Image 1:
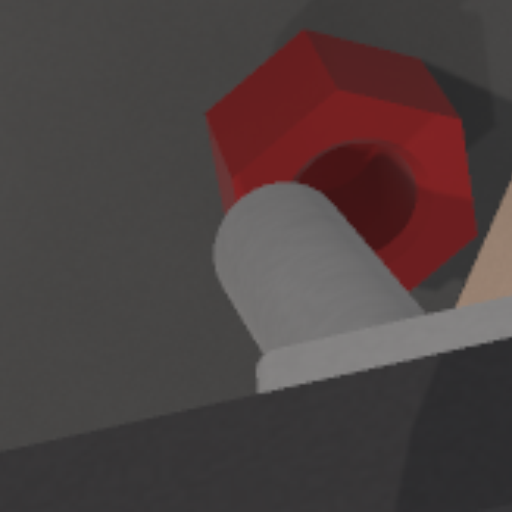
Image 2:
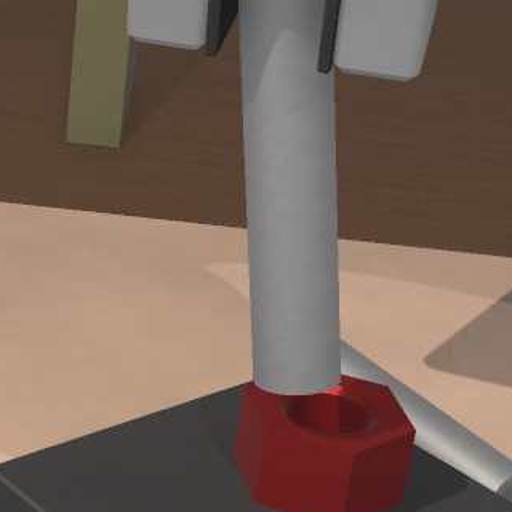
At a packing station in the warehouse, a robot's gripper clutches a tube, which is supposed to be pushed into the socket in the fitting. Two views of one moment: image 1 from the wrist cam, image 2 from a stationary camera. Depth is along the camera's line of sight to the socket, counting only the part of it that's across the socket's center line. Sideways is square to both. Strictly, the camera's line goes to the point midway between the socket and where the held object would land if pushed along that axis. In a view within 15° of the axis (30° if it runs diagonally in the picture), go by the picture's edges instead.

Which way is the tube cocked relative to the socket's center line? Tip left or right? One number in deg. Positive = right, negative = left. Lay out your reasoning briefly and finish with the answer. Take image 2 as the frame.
Tip at [296, 378]
50 mm back along its center line: [286, 59]
If it were straight, that would be at [345, 70]
The difference has a component of 60.6 px left
At about 7.09 px/mm, that's 60.6 / 7.09 = 8.5 mm
Its back end leans asin(8.5 / 50) = 10° that way, so its tip points right
Answer: 10

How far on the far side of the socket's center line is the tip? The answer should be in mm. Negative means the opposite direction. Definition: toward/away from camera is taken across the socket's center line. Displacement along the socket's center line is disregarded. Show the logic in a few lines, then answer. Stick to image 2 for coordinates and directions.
Image 2: tip at [296, 378], socket at [328, 407]
Image 1: tip at [280, 248], socket at [357, 207]
Let g be the gap along the axis, d the offset away from image 2's camera, and s the offset to the right in image 2
s ≈ -5.5 mm
In image 2 it looks 3.4 mm out along the axis: 0.88 g + 0.48 d + 0.01 s = 3.4
In image 1 it looks -8.4 mm across the axis (right is positive): 1.0 d - 0.09 s = -8.4
Solving: g = 8.8 mm, d = -8.9 mm
Answer: -8.9

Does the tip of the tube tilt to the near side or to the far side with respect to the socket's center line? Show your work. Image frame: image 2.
If it were straight, the tube would be seen about 62° from end-on
It's seen about 68° from end-on
Its back end leans 68 - 62 = 6° to the far side, so its tip points to the near side
Answer: near side
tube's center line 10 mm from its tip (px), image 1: [309, 289]
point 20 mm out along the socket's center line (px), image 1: [416, 323]
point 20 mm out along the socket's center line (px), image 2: [346, 296]
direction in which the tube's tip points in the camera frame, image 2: [0.09, 0.95, 0.28]
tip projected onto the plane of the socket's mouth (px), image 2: [289, 428]
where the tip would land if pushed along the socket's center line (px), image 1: [260, 200]

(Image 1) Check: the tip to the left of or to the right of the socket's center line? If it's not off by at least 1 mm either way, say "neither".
left

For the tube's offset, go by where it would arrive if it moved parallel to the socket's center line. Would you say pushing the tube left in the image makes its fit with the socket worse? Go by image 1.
Yes
